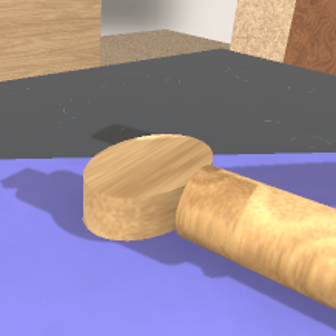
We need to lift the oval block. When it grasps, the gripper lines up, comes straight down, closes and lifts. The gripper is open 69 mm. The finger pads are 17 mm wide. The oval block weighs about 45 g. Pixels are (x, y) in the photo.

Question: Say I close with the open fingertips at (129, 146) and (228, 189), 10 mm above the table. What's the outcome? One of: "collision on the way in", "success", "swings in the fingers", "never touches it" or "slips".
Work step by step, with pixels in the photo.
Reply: Way in: clear.
The fingers overlap it by 12 mm from their tips.
Width at the pads: 46 mm
Once gripped, the pads press on it about 20° from head-on.
Weight: about 45 g
Center of mass: (149, 181), 26 mm horizontally from the middle of where it's gripped
The pads can hold that.
Answer: success
